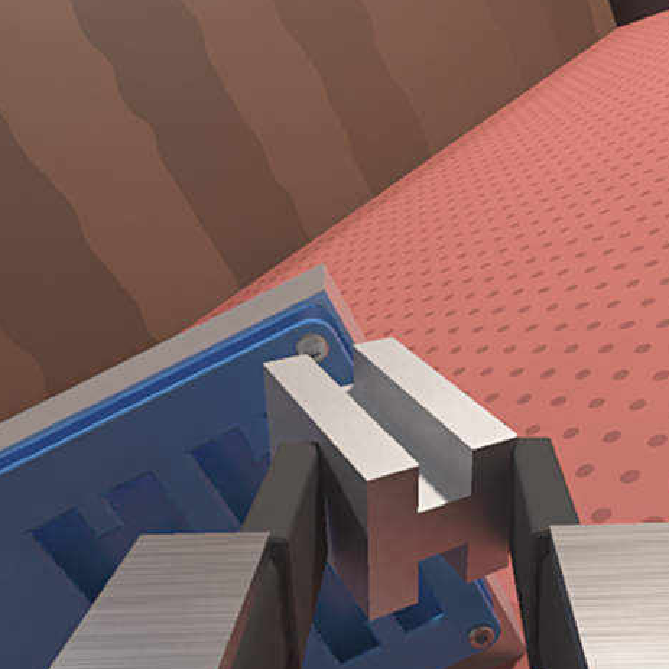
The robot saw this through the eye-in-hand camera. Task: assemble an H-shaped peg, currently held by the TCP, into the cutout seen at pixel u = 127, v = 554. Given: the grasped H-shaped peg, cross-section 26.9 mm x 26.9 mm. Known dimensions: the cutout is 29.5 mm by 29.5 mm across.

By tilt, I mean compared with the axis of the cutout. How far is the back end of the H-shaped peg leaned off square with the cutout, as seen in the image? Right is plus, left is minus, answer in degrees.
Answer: 23°

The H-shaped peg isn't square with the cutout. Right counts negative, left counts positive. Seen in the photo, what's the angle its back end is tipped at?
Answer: -23°

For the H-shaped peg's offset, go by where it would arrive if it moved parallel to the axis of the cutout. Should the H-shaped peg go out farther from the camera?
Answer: Yes

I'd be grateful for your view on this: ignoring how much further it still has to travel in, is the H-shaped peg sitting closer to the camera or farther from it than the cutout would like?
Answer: closer

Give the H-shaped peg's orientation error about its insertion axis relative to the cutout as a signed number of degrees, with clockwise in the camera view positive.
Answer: 25°

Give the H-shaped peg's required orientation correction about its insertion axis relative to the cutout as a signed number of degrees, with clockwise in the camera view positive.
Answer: -25°

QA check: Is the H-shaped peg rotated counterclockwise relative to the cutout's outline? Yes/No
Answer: No

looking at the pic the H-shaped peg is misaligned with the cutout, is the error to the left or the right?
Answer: to the right
